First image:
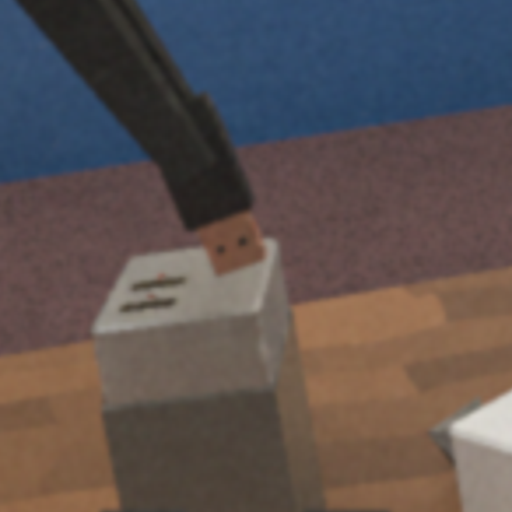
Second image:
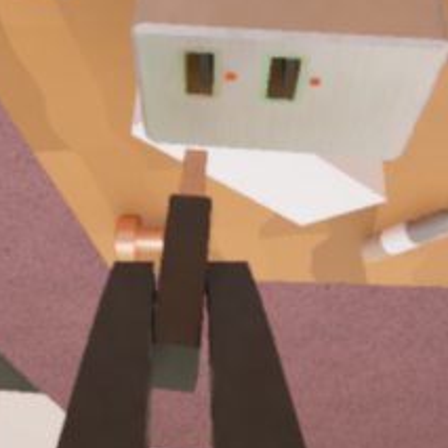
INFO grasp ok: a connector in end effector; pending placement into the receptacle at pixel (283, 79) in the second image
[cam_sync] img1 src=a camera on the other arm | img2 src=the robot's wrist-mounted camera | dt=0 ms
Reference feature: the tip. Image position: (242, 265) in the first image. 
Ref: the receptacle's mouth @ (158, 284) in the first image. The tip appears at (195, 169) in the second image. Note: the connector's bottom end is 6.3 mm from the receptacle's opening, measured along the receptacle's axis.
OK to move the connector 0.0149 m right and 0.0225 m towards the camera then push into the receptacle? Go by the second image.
Not yet. Swing the connector's back end 13 degrees away from the camera, pivoting on its tip. Then make that move, and slide it straight in.
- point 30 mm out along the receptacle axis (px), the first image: (134, 160)
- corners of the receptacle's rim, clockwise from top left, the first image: (133, 283), (186, 277), (183, 284), (129, 291)
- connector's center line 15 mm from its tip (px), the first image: (216, 204)
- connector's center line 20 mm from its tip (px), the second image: (185, 259)
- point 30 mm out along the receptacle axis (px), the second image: (282, 250)
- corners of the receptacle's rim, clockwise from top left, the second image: (270, 56), (302, 58), (294, 100), (265, 98)
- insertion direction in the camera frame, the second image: [0.09, -0.80, 0.59]
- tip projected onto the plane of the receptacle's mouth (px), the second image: (198, 140)
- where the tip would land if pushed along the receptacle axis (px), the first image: (247, 292)

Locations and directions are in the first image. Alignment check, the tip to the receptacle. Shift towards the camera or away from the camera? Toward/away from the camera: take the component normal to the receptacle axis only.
away
